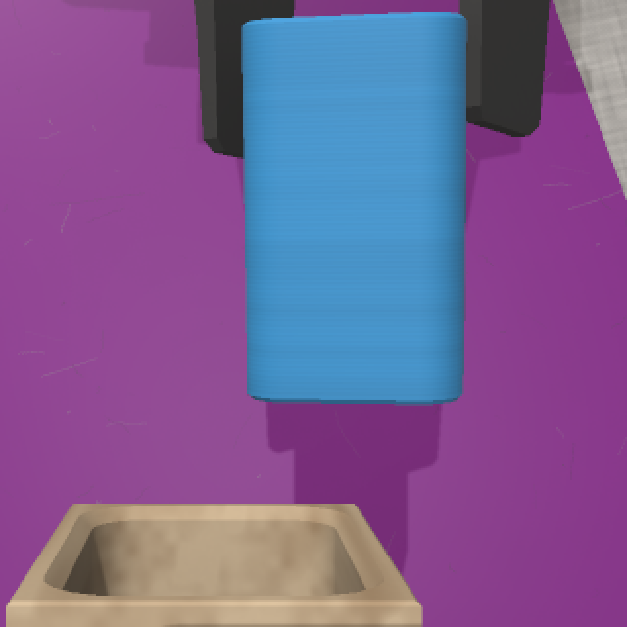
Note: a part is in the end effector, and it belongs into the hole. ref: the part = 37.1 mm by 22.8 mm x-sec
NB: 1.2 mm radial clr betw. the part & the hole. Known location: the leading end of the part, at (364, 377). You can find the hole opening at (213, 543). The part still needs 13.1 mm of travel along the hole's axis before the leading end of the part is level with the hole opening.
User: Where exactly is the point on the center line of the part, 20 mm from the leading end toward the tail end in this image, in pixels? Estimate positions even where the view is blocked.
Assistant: (363, 203)
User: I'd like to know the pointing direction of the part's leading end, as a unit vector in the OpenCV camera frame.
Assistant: [0.02, 0.99, 0.15]
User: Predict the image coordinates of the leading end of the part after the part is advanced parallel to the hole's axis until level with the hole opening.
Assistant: (363, 488)
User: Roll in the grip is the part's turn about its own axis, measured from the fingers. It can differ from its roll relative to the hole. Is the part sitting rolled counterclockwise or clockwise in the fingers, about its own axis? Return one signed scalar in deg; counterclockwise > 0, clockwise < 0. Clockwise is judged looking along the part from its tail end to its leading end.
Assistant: +28
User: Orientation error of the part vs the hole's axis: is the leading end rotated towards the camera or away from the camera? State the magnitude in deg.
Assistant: 5° away
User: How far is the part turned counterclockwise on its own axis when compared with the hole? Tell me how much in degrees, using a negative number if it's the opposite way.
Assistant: -11
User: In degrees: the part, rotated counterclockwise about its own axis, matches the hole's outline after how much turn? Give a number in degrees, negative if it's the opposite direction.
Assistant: +11
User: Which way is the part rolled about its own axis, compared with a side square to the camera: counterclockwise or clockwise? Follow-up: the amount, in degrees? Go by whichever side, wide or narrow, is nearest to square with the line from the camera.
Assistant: 4° clockwise
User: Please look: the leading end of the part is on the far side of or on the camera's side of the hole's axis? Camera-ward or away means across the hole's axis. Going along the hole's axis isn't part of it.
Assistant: Far side
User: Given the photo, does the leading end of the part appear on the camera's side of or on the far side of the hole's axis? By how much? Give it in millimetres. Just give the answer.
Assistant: 33.9 mm to the far side
